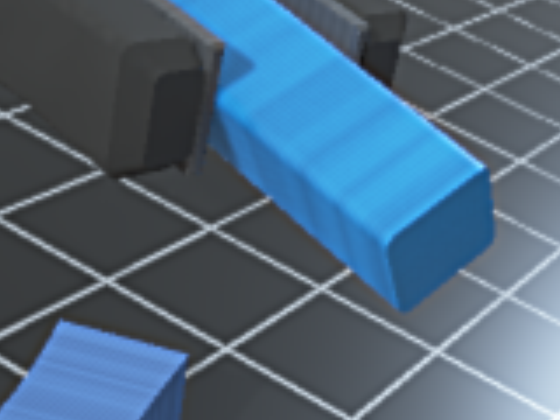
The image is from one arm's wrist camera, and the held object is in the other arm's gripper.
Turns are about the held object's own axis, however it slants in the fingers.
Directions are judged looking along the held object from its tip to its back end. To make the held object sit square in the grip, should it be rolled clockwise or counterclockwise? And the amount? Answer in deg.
28 deg clockwise
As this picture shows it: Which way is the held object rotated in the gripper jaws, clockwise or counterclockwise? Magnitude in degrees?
28 deg counterclockwise
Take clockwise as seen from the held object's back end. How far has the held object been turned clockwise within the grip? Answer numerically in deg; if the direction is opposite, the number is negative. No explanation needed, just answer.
+28
